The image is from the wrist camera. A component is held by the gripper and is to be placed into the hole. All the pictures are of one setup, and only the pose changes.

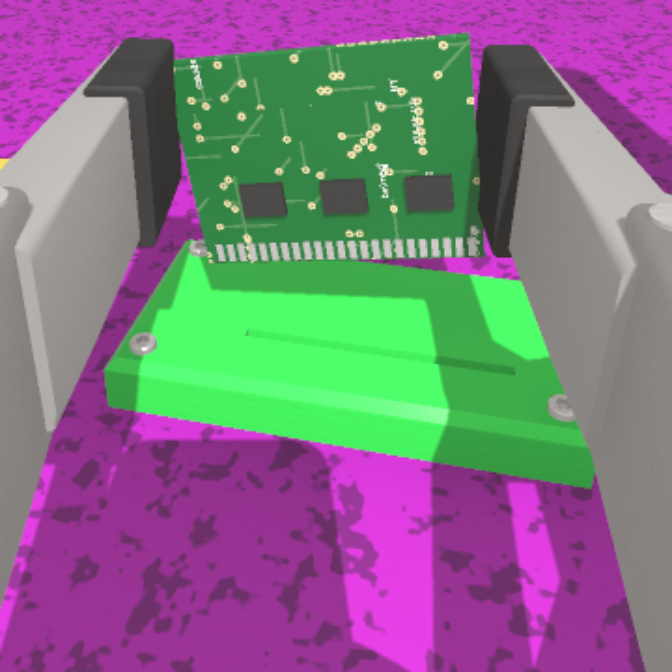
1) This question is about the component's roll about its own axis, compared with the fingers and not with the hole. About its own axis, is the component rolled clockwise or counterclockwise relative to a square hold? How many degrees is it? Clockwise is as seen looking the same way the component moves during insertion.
clockwise, 9 deg
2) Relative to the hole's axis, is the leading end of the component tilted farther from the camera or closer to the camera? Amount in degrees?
0 deg
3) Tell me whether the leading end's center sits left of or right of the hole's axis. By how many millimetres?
left, 6.8 mm
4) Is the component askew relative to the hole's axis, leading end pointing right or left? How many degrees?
right, 9 deg
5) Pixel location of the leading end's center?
(342, 258)
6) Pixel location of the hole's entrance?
(376, 351)
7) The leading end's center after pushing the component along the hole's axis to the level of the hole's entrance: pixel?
(339, 344)

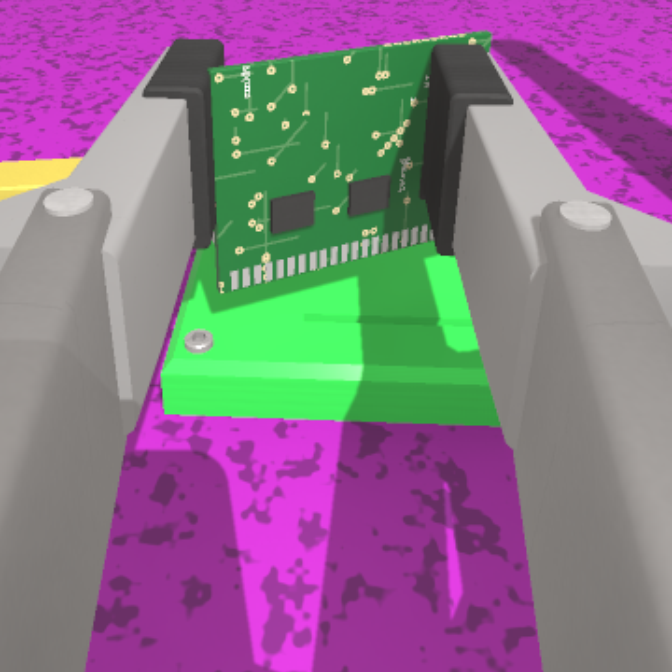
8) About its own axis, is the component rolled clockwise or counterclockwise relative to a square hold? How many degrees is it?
counterclockwise, 26 deg
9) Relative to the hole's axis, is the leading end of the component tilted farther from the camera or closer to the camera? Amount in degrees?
0 deg
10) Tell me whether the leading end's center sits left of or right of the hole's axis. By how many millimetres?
left, 16.8 mm
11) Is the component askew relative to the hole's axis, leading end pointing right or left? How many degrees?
0 deg
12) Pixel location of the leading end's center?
(350, 259)
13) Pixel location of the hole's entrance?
(443, 321)
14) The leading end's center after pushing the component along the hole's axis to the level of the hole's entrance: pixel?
(348, 307)

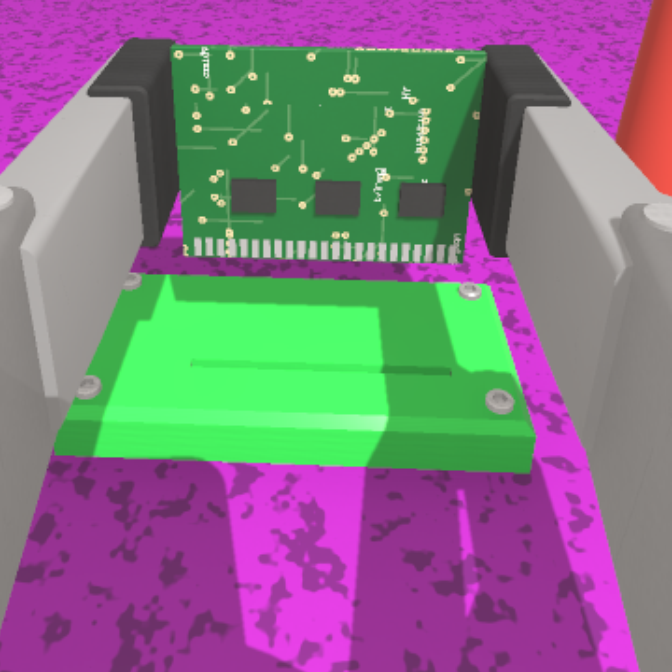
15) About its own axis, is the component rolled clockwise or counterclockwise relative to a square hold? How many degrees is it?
0 deg
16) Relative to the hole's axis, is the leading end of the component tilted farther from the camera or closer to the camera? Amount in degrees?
0 deg
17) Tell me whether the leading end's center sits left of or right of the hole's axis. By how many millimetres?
0.0 mm
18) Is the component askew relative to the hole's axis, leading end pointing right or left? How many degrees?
0 deg
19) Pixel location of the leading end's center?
(322, 258)
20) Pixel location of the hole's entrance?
(320, 367)
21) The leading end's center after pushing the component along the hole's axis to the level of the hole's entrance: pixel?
(320, 367)

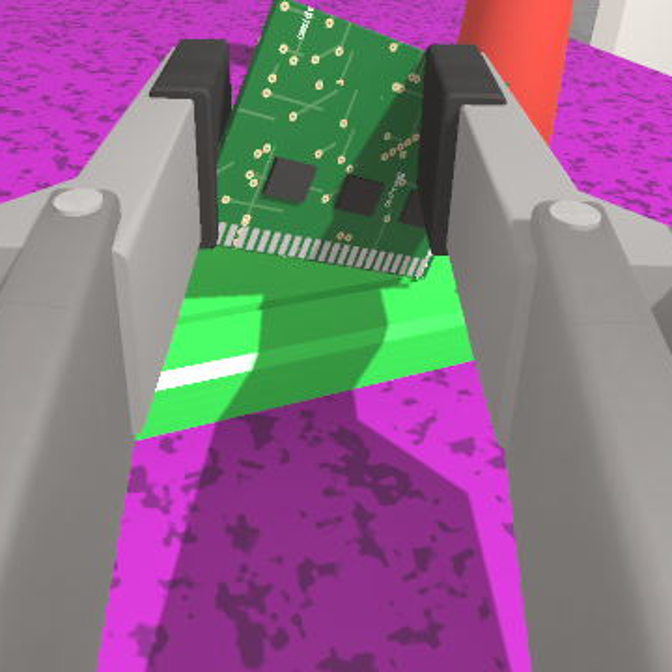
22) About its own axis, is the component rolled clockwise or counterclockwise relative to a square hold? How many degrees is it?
counterclockwise, 32 deg
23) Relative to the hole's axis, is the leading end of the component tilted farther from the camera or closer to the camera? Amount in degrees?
closer, 12 deg
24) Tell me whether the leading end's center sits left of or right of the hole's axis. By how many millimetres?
right, 2.4 mm
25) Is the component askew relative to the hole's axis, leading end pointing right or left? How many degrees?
left, 16 deg
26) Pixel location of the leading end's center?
(316, 260)
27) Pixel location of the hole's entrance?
(297, 299)
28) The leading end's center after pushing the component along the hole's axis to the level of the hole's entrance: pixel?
(310, 317)

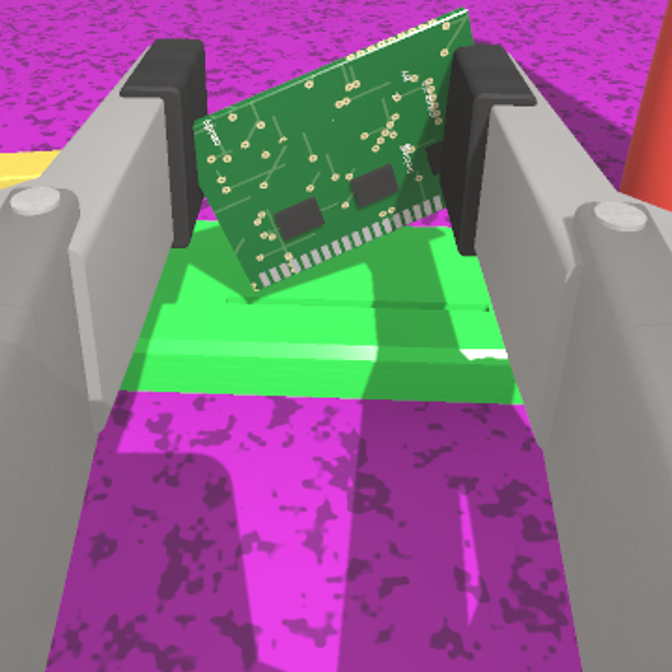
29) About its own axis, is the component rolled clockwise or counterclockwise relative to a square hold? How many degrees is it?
counterclockwise, 19 deg
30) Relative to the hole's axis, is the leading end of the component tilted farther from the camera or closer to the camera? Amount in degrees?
farther, 17 deg
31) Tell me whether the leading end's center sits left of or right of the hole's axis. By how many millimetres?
right, 3.1 mm
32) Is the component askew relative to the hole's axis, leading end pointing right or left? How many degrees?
right, 15 deg
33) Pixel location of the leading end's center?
(376, 235)
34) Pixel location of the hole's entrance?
(356, 303)
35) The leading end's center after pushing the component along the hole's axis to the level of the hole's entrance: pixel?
(373, 297)

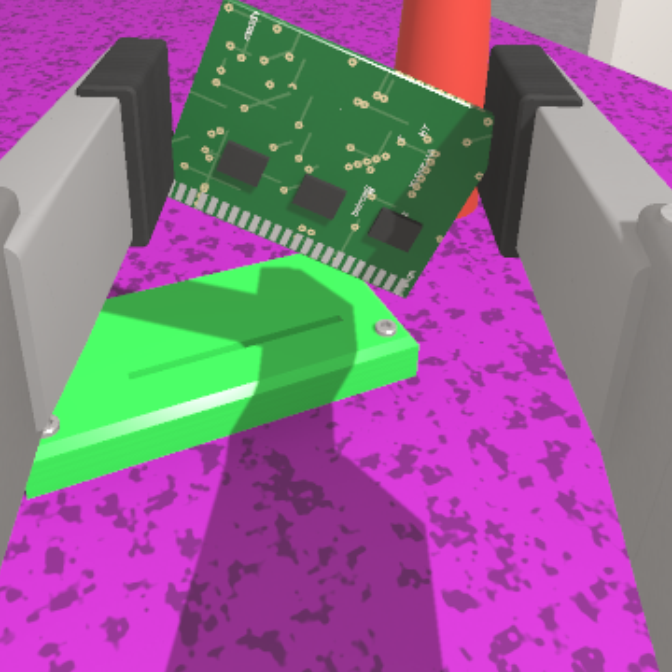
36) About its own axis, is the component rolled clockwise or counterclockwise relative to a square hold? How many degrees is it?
clockwise, 7 deg
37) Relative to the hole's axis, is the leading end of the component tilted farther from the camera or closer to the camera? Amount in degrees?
farther, 8 deg
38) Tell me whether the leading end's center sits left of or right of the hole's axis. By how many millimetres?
right, 8.3 mm
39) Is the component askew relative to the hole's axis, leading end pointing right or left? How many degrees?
left, 21 deg
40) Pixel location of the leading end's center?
(280, 243)
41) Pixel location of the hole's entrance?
(240, 345)
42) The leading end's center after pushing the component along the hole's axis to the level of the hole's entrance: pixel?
(281, 406)
